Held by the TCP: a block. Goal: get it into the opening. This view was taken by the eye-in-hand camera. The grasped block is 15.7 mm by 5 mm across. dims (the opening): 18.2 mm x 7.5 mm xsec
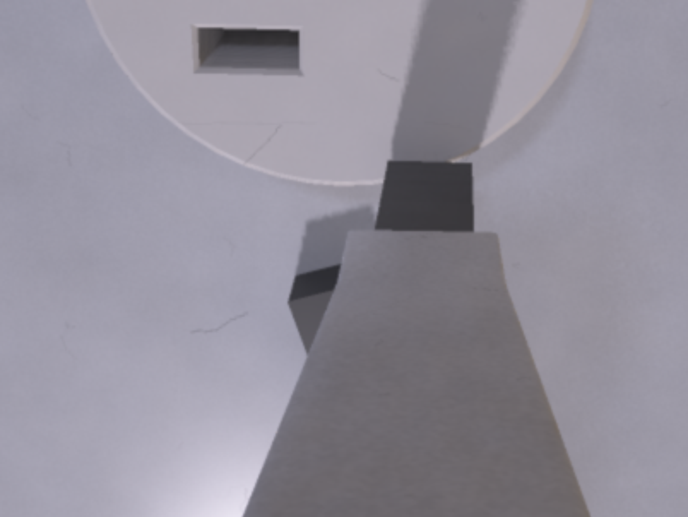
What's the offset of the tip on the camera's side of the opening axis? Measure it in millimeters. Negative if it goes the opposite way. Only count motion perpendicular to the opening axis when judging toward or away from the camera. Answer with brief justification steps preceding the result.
Tip at (429, 172), opening at (248, 49)
Gap along the axis ≈ 1.8 mm
Pushed straight in, it lands at (429, 168)
Its miss has a component of 67.3 px farther from the camera
Scale that way ≈ 5.11 px/mm
Offset = 67.3 / 5.11 = 13.2 mm
Answer: -13.2
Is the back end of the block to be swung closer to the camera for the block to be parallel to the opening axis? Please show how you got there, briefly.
If it were straight, the block would be seen about 23° from end-on
It's seen about 21° from end-on
Its back end leans 23 - 21 = 2° closer to the camera, so its tip points farther from the camera
Answer: No
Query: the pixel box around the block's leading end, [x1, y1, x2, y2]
[392, 163, 467, 181]
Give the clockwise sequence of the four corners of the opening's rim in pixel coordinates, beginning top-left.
(196, 28), (298, 31), (299, 71), (198, 68)
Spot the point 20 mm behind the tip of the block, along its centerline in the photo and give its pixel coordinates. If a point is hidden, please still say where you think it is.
(426, 214)
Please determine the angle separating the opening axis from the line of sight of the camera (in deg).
19°
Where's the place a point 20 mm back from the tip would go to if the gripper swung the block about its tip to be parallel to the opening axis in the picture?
(428, 218)
